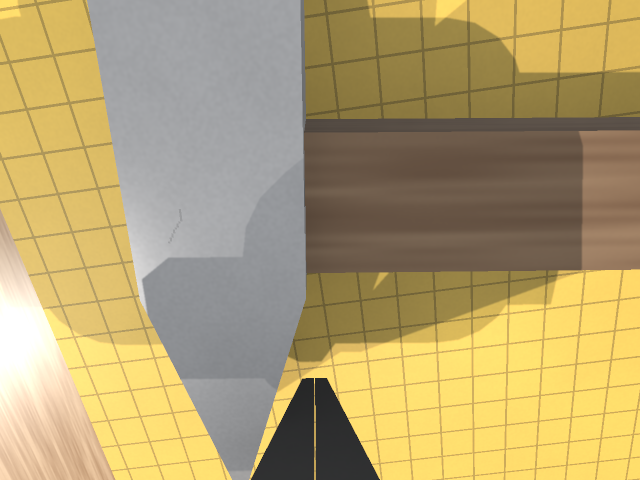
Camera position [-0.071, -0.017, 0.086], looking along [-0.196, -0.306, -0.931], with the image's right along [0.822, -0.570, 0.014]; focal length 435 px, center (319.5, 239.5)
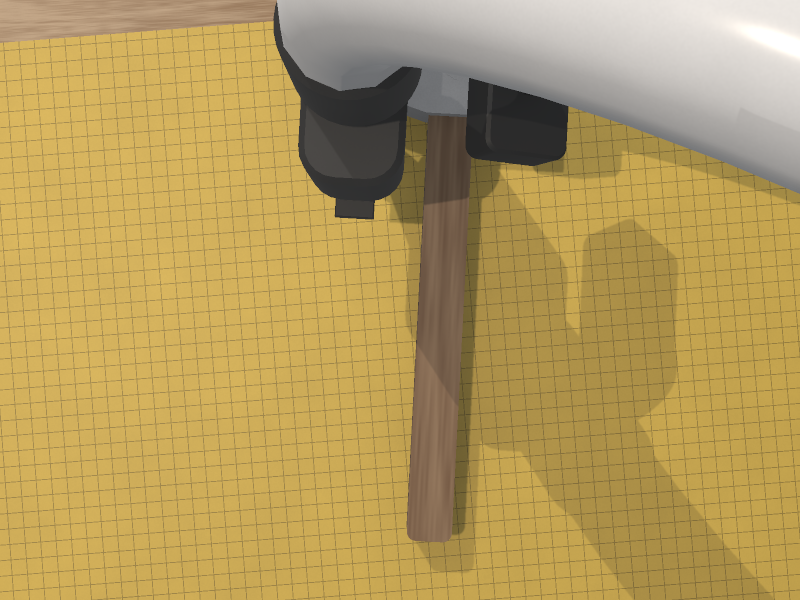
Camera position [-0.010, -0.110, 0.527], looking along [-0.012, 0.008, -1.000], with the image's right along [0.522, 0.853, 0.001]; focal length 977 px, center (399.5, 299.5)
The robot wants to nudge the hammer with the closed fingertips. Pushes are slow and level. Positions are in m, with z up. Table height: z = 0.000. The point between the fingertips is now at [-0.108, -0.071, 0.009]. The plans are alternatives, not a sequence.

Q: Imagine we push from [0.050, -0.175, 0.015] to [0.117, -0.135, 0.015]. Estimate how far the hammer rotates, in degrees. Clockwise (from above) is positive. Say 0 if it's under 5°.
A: -11

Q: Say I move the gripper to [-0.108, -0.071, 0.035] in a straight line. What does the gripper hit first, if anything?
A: Nothing

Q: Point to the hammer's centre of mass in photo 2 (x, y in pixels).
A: [455, 124]

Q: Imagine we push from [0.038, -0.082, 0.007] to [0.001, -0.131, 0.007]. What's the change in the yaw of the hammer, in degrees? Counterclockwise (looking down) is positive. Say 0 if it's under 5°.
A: -21

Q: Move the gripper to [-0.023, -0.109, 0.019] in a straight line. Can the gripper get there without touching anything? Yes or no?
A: Yes

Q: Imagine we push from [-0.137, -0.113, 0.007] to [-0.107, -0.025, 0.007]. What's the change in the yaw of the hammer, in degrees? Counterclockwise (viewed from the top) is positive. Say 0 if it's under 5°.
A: -30
